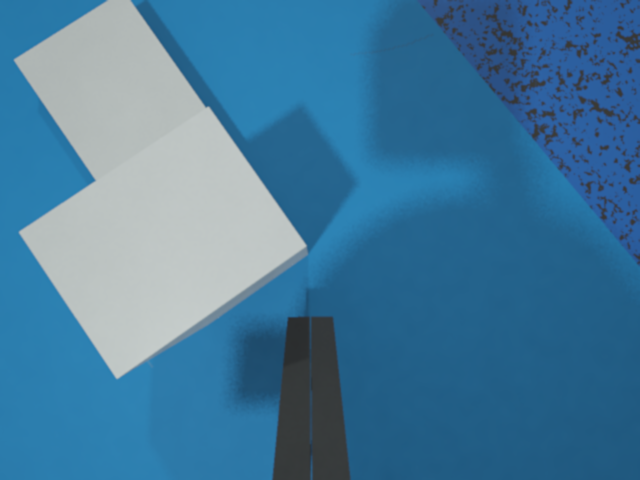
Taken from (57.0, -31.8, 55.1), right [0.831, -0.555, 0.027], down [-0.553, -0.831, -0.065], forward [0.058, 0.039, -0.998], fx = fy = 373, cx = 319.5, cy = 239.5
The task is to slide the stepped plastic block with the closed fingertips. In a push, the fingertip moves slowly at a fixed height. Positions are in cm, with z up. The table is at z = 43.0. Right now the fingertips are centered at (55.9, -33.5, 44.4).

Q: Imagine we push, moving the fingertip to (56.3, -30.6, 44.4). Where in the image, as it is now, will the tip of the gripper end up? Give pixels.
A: (266, 244)

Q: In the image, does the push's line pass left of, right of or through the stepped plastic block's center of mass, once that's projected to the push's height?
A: Right of it

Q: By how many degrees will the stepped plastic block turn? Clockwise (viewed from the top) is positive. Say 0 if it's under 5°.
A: -9
